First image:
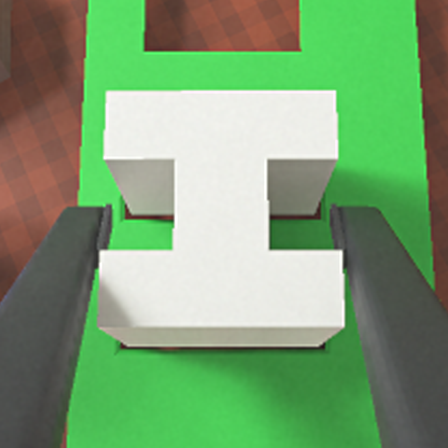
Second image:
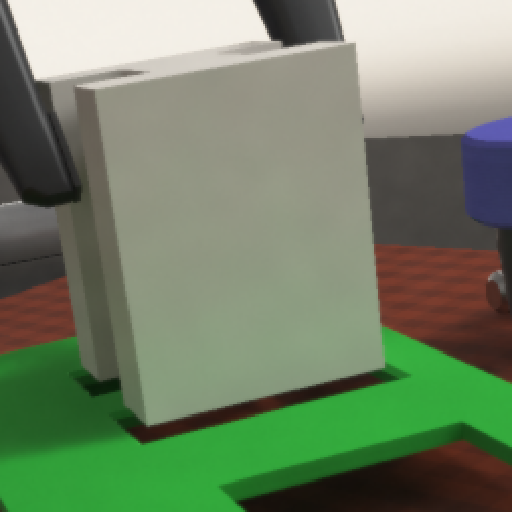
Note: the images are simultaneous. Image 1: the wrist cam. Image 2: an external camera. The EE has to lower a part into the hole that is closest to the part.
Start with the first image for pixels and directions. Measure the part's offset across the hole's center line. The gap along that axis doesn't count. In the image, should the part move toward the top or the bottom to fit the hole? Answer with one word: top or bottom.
top
